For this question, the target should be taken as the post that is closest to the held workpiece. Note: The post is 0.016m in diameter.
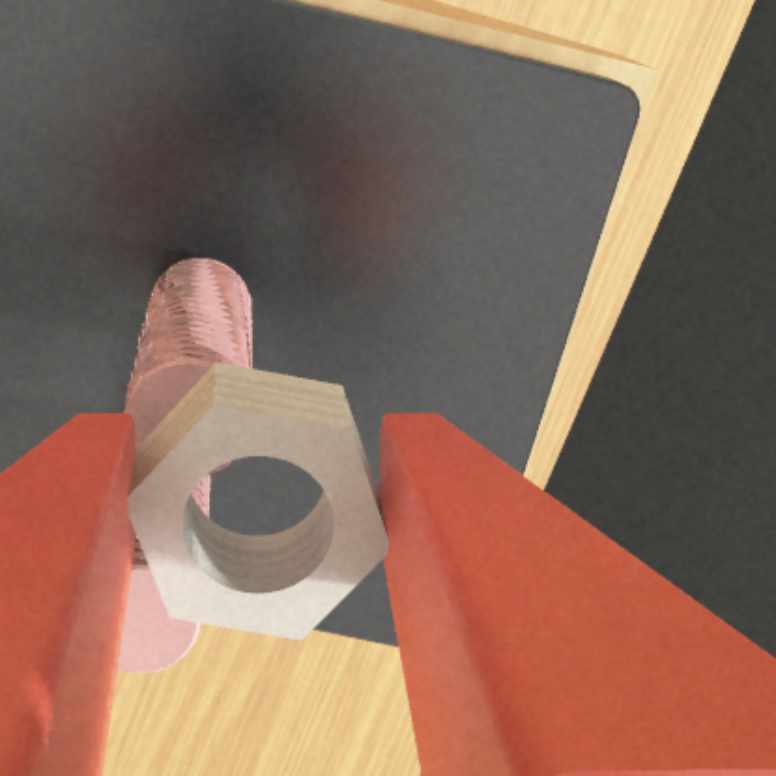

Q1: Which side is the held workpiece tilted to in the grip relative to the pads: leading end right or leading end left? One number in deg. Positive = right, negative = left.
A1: 0

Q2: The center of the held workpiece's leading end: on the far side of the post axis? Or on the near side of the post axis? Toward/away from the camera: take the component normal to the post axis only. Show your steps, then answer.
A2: Leading end at (257, 473), post at (187, 420)
Gap along the axis ≈ 4.3 mm
Pushed straight on, it lands at (257, 458)
Its miss has a component of 34.8 px to the far side
Scale that way ≈ 7.68 px/mm
Offset = 34.8 / 7.68 = 4.5 mm
So: far side
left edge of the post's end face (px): (127, 418)
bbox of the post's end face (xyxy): [127, 364, 247, 476]
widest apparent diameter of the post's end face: 121 px
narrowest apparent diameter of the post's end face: 111 px
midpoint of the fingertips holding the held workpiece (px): (257, 473)
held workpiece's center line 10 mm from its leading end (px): (258, 511)
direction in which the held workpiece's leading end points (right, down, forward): [-0.01, -0.28, 0.96]
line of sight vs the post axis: 22°
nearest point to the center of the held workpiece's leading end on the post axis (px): (186, 434)
